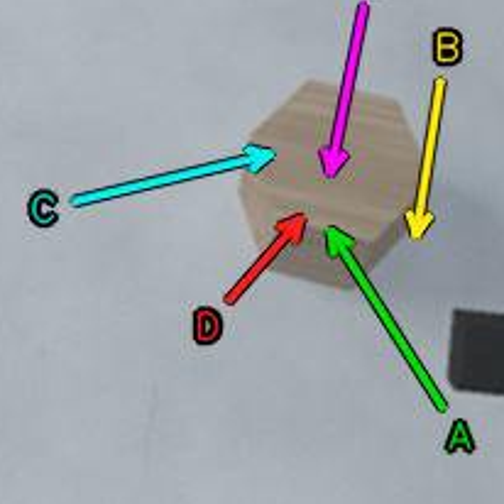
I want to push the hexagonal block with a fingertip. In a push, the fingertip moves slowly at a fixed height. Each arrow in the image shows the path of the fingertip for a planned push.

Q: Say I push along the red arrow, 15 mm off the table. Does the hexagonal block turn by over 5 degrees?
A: No
